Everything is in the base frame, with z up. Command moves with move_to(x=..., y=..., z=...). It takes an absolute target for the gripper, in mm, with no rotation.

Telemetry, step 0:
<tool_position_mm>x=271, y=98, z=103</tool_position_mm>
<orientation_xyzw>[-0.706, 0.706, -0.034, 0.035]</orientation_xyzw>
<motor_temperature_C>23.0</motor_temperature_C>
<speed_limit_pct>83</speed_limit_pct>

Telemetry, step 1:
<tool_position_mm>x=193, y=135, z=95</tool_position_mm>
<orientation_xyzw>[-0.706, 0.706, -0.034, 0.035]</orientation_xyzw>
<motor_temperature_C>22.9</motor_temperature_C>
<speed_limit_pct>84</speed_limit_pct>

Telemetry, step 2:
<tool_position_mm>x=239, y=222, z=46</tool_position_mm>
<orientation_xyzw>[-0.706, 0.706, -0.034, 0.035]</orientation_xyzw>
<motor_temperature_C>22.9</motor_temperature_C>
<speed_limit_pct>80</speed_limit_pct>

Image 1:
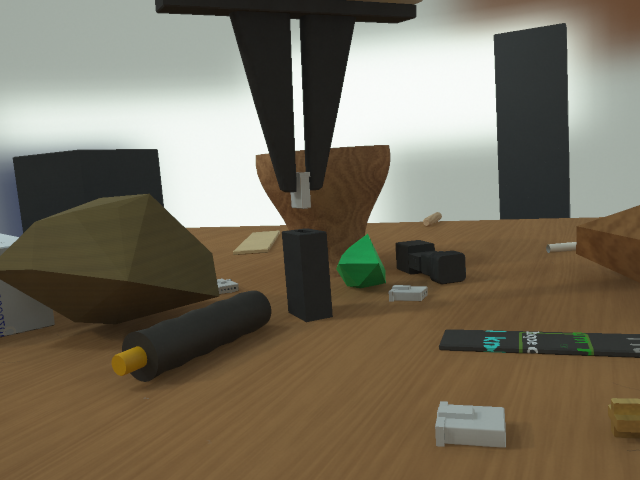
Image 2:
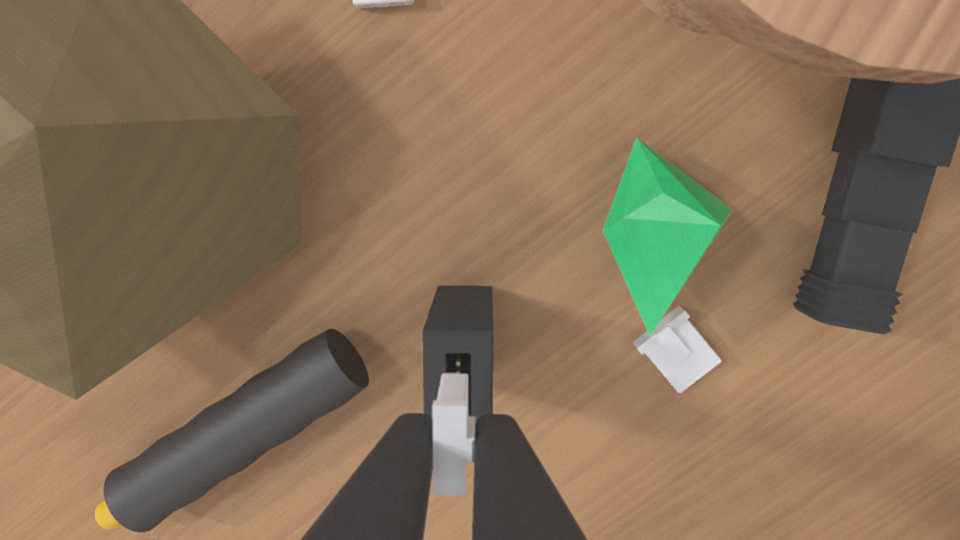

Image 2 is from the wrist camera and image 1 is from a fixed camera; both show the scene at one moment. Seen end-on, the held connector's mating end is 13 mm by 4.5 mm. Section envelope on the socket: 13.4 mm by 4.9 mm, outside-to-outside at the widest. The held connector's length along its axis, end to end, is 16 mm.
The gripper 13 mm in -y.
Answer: move_to(x=239, y=209, z=46)
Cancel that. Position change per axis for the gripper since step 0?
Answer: x=-32, y=124, z=-57
